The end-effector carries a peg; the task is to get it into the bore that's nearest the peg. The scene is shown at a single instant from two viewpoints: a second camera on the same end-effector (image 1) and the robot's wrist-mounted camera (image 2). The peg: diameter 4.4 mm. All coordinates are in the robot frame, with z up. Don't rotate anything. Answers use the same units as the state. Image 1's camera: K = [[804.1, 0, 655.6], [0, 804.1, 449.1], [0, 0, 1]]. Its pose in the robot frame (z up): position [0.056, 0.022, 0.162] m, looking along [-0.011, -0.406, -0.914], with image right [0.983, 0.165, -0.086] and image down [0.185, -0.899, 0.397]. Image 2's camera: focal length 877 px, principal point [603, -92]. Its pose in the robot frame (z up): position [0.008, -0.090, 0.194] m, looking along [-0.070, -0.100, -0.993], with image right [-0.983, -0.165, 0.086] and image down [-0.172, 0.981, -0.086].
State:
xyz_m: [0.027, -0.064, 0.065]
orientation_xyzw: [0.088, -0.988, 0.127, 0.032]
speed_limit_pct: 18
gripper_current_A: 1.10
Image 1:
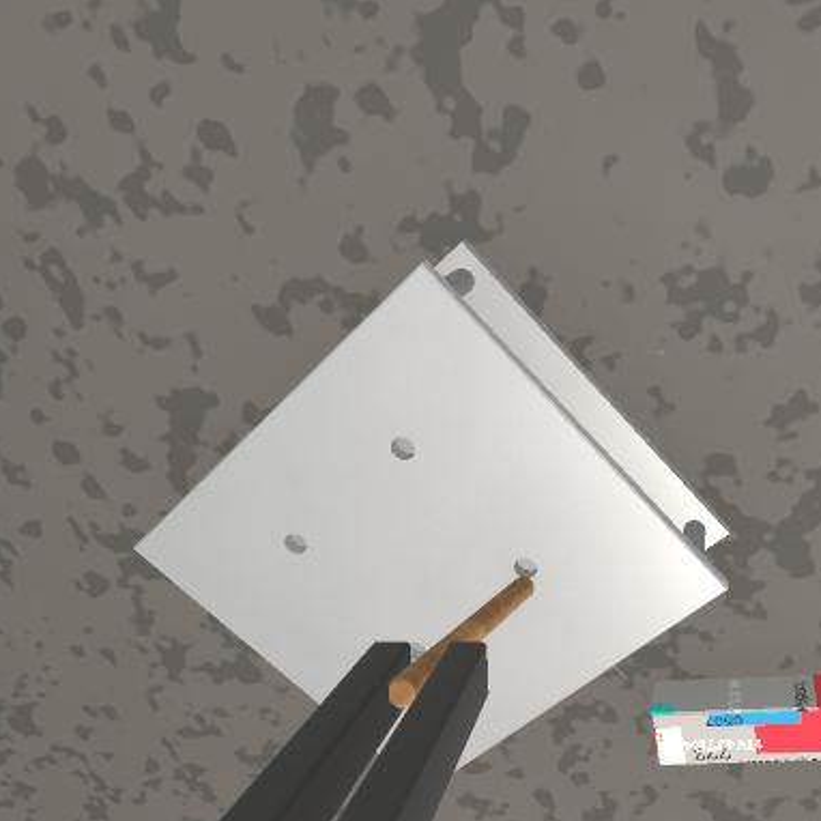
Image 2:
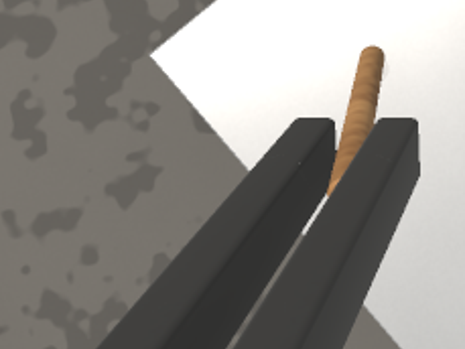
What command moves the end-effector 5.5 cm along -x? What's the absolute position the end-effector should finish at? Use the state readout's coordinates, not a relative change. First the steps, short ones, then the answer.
Now at [0.027, -0.064, 0.065]
Move by [-0.055, 0.000, 0.000]
x: 0.027 - 0.055 = -0.028
y: -0.064 + 0.000 = -0.064
z: 0.065 + 0.000 = 0.065
So: [-0.028, -0.064, 0.065]
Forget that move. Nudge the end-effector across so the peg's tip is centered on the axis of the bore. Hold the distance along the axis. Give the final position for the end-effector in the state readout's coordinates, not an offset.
[0.026, -0.061, 0.065]
